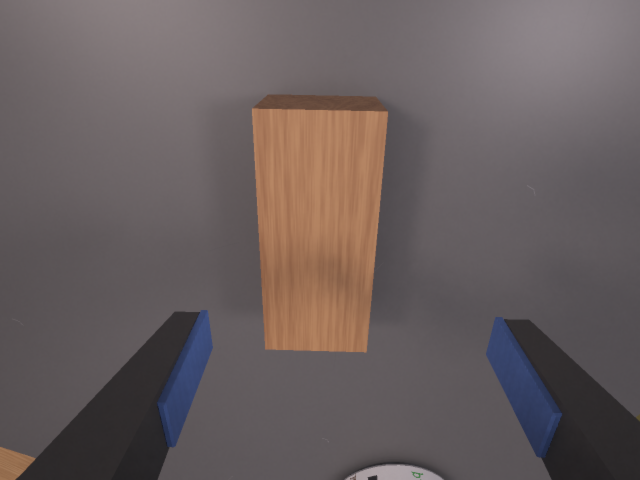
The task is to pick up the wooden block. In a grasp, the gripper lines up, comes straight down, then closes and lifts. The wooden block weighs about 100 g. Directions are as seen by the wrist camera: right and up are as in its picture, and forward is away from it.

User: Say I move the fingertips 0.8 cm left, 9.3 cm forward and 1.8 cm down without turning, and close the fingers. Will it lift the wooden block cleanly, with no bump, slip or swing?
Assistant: Yes.
